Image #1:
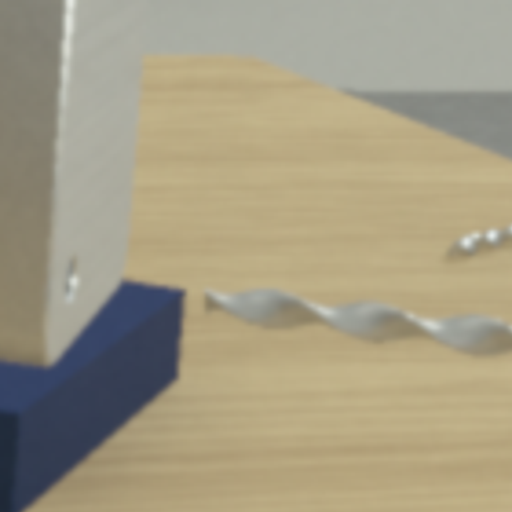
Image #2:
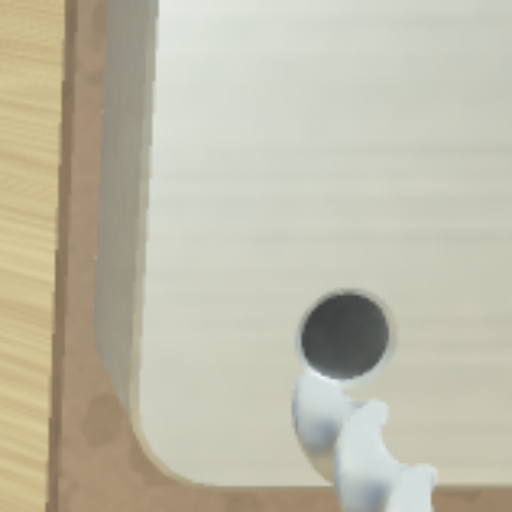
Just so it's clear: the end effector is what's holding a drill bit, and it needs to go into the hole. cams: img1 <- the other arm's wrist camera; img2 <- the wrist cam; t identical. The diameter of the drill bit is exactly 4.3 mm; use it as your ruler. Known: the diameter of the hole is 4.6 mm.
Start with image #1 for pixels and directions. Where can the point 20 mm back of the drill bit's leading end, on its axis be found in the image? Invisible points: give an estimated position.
(394, 325)

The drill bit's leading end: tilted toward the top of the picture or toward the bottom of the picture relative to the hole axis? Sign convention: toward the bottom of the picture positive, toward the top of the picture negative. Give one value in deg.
0

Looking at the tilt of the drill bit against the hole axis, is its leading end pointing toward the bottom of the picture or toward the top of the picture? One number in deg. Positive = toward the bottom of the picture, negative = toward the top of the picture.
0

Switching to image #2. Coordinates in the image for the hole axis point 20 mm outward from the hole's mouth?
(425, 440)

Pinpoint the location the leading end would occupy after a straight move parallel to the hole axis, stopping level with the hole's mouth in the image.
(275, 330)

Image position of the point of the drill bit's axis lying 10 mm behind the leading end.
(369, 464)

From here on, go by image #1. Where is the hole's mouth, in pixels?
(71, 278)

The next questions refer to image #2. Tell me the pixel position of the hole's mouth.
(346, 338)

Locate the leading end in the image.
(329, 406)

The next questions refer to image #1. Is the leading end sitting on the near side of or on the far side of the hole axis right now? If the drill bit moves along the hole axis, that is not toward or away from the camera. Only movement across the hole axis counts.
Near side

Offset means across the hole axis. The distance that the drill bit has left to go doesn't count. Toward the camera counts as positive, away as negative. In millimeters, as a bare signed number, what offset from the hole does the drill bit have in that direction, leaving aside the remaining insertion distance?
3.7

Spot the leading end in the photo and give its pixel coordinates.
(206, 300)

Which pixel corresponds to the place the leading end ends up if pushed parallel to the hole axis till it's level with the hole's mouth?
(64, 282)

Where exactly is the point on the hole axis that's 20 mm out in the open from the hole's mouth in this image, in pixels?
(251, 301)

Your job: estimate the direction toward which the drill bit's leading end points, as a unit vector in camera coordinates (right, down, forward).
[-0.96, -0.11, 0.25]

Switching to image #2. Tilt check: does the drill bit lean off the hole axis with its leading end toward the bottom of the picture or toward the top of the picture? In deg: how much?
0 degrees

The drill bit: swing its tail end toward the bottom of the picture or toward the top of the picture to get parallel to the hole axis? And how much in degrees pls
0 degrees
